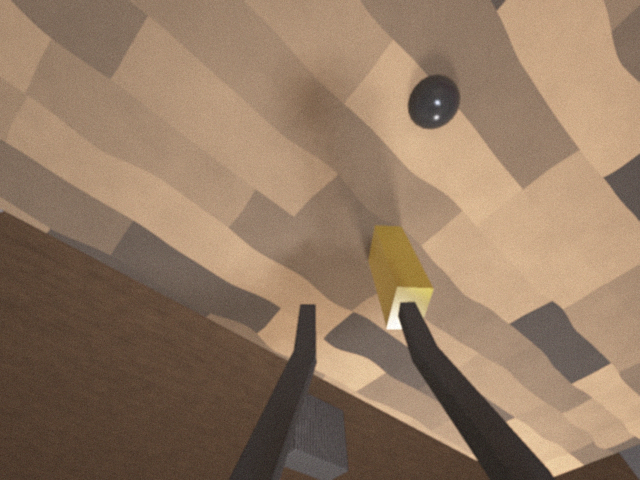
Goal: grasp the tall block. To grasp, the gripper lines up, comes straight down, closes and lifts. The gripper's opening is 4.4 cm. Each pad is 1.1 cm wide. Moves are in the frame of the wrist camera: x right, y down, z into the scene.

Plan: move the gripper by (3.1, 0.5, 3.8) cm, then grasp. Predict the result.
It's held firmly, and lifts cleanly.

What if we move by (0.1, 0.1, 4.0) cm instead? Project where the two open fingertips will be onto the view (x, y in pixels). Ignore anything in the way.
(318, 299) and (385, 298)

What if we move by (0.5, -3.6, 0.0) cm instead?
(325, 243) and (408, 241)
